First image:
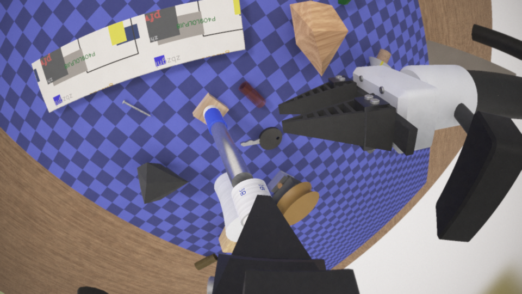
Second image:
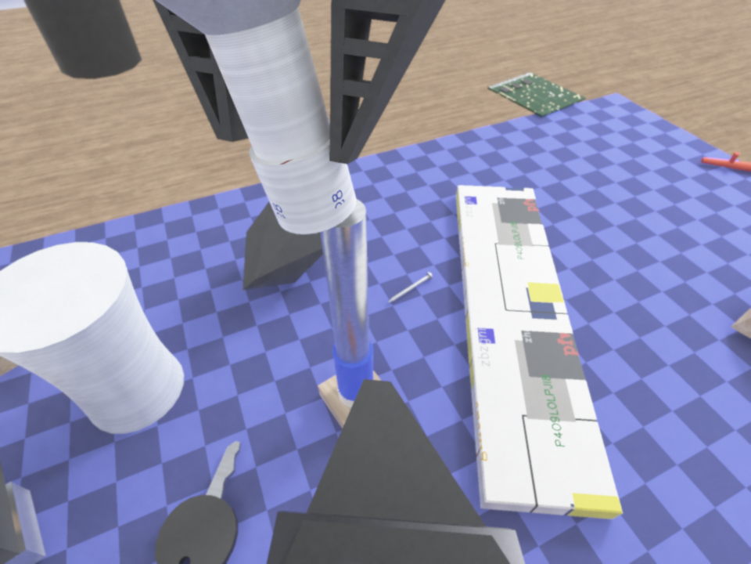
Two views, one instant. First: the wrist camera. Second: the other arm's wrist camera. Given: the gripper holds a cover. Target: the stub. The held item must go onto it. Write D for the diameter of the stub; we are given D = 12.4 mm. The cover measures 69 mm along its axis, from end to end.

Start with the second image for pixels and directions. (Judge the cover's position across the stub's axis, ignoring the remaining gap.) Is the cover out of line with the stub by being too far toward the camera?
Yes
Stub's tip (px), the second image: [341, 211]
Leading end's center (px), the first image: [248, 189]
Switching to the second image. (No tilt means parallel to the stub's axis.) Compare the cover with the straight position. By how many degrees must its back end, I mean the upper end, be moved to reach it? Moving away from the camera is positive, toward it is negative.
-4.8°
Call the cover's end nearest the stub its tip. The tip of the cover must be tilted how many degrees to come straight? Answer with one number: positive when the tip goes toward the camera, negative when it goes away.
-4.8°
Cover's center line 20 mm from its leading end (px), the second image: [291, 134]
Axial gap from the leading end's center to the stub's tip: 2.0 mm
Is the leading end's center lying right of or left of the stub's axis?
Left
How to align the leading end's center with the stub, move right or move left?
Right
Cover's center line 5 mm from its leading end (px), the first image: [251, 196]
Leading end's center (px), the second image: [317, 209]
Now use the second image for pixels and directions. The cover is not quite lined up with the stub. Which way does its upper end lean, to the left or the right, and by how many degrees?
To the left, 9.9°
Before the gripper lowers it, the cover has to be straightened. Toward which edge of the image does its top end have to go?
Right
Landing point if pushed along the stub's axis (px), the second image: [317, 215]
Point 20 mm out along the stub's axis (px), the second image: [336, 140]
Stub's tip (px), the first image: [242, 181]
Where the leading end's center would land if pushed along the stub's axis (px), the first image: [247, 187]
